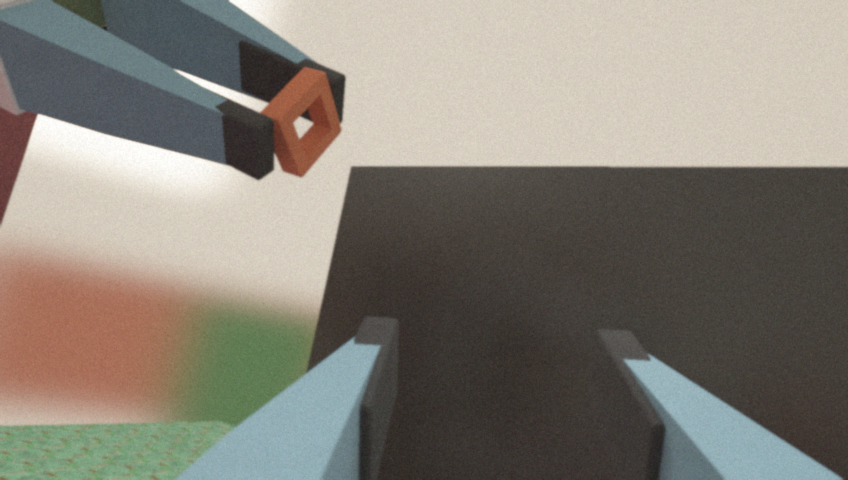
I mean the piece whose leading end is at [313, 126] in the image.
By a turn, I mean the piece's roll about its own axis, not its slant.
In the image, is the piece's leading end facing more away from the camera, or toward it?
toward
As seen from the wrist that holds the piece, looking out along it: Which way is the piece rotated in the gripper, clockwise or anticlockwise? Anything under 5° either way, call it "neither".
clockwise
